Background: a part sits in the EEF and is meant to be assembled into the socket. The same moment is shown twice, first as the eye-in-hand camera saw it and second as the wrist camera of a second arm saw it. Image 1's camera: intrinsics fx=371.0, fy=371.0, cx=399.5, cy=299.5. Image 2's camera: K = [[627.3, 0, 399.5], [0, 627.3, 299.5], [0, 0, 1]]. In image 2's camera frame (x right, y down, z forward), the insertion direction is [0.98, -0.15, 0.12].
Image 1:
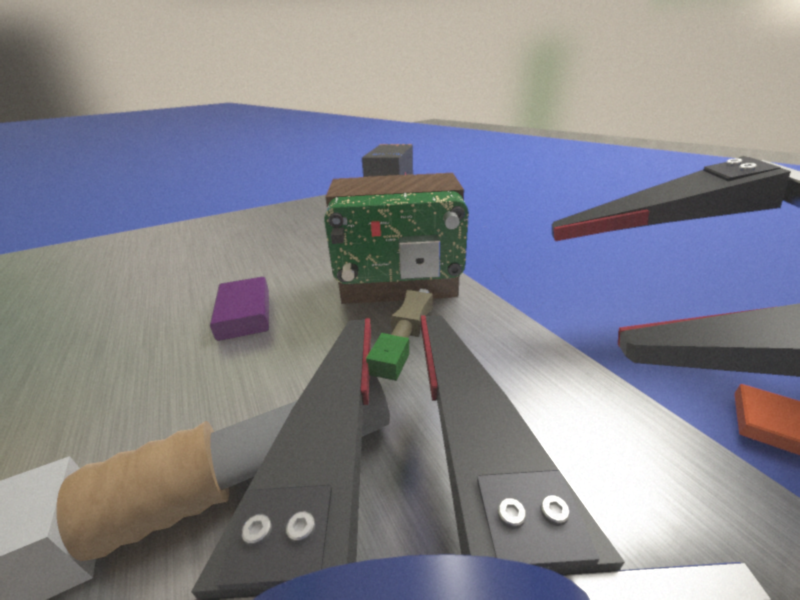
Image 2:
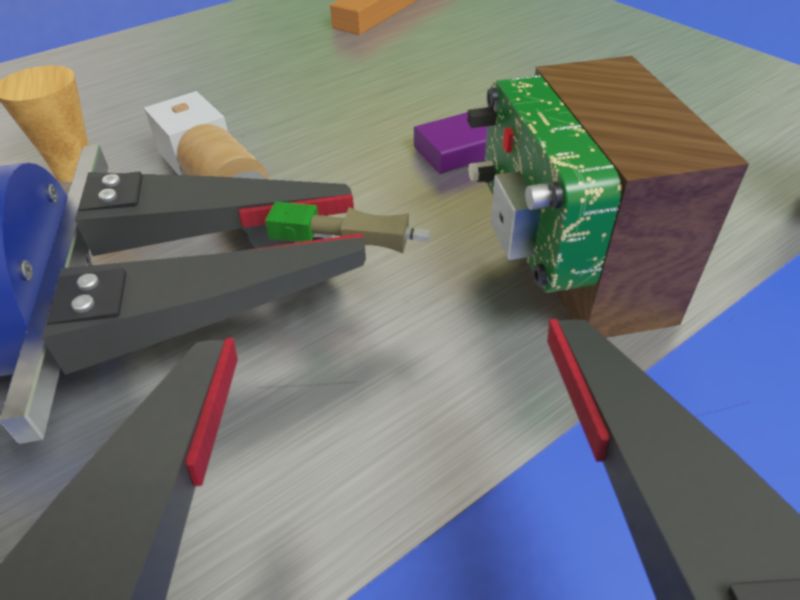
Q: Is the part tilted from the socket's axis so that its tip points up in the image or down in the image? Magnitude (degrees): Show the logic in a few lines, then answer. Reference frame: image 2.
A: Tip at x=428, y=235
30 mm back along its center line: x=328, y=225
If it were straight, that would be at x=325, y=250
The difference has a component of 24.8 px up in the image
At about 3.47 px/mm, that's 24.8 / 3.47 = 7.1 mm
Its rear end leans asin(7.1 / 30) = 14° that way, so its tip points down in the image
=> 14 deg down
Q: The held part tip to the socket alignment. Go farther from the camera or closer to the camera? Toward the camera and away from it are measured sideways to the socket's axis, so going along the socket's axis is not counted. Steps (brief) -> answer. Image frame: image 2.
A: Image 2: tip at x=428, y=235, socket at x=501, y=217
Image 1: tip at x=424, y=291, socket at x=420, y=260
Let g be the gap along the axis, d the offset away from image 2's camera, and s the offset downward in image 2
s ≈ 2.2 mm
In image 2 it looks 21.1 mm out along the axis: 0.96 g + 0.29 d = 21.1
In image 1 it looks -0.8 mm across the axis (right is positive): -0.87 d + 0.5 s = -0.8
Solving: g = 21.3 mm, d = 2.2 mm
=> Closer
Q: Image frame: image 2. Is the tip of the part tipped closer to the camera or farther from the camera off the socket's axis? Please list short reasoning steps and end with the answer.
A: If it were straight, the part would be seen about 80° from end-on
It's seen about 96° from end-on
Its rear end leans 96 - 80 = 16° farther from the camera, so its tip points closer to the camera
=> Closer
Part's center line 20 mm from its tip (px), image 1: x=409, y=319
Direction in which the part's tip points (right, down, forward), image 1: [0.32, -0.51, 0.80]
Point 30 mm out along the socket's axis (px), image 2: x=399, y=232
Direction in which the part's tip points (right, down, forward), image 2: [0.98, 0.11, -0.14]
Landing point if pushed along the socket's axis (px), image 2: x=500, y=225
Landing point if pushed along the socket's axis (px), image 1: x=419, y=266
